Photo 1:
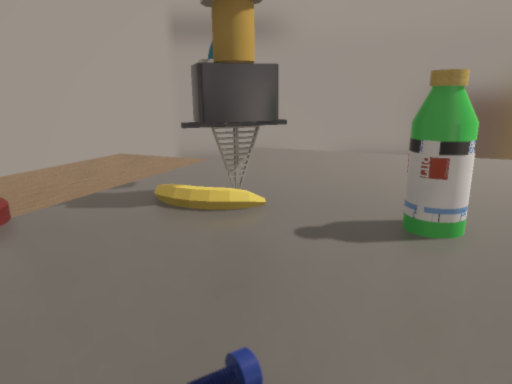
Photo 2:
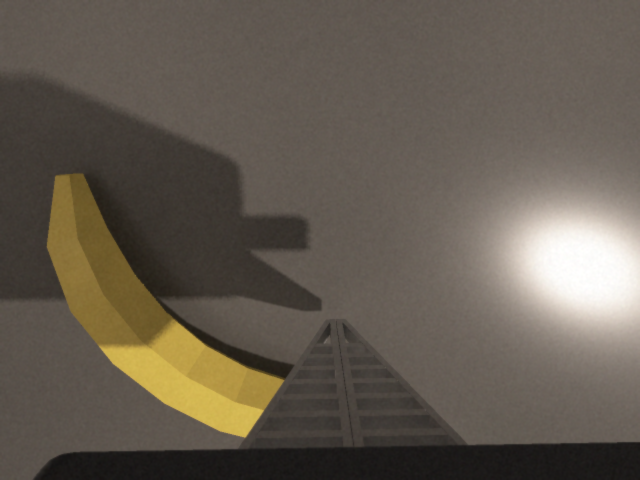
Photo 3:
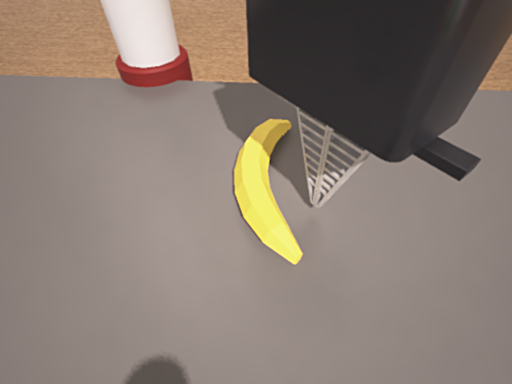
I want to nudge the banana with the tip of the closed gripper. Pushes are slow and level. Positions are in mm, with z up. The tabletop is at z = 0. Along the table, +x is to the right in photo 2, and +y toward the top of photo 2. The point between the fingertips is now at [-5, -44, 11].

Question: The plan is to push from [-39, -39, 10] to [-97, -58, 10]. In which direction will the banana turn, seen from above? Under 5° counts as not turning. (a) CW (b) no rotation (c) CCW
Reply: c
